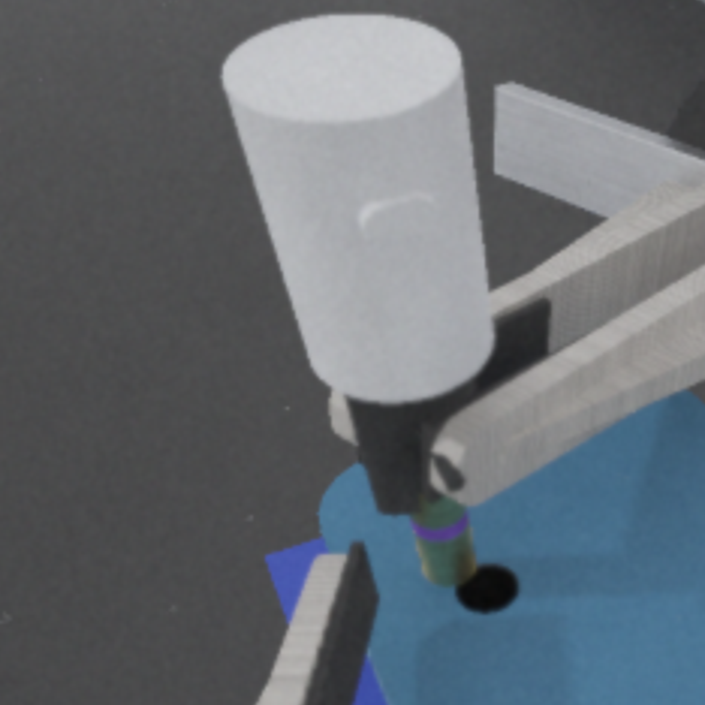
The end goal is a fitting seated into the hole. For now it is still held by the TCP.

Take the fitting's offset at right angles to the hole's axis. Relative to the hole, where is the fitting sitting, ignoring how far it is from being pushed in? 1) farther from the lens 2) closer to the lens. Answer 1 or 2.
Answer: 1
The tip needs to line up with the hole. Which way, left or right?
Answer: Right
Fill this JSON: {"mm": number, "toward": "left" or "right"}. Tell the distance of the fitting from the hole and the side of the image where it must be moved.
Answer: {"mm": 4.5, "toward": "right"}
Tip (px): [450, 567]
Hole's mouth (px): [487, 588]
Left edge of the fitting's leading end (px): [423, 571]
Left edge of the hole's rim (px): [457, 593]
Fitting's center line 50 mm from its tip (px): [380, 239]
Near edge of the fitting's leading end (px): [453, 587]
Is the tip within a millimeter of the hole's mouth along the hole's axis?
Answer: No
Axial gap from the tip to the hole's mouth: 2.9 mm
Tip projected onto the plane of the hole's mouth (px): [452, 580]
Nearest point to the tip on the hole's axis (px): [485, 574]
